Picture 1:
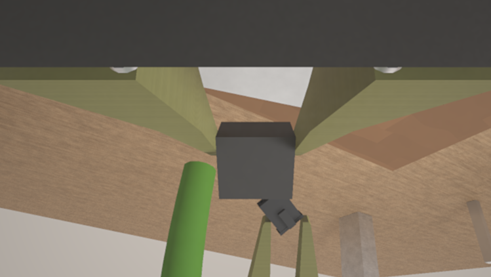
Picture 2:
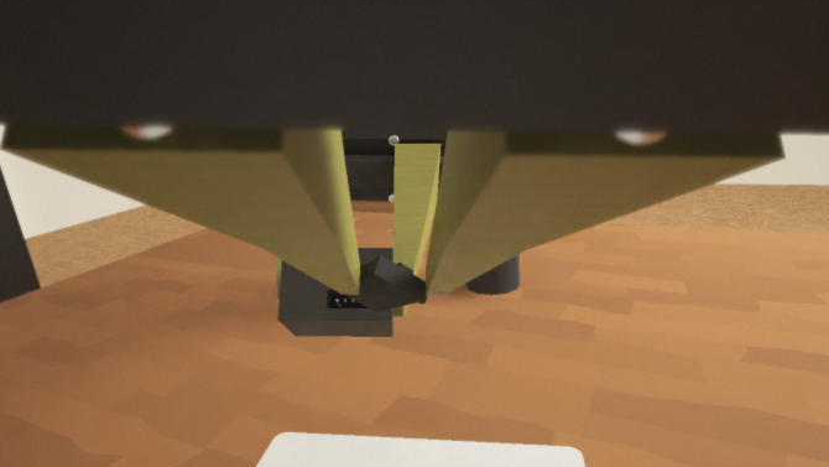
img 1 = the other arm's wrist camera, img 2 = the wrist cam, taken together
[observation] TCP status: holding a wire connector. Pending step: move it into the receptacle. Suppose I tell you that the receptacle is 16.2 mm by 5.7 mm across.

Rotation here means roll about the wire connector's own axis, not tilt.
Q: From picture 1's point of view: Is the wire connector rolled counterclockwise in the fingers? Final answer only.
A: Yes
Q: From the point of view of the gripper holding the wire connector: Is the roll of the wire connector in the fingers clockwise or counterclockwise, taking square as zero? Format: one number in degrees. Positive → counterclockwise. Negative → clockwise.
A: -20
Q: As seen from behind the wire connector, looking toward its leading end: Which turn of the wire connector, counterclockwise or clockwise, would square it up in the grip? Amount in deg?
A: Counterclockwise, 20 degrees
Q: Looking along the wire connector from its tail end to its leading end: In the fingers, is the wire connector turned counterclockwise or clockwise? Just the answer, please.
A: Clockwise
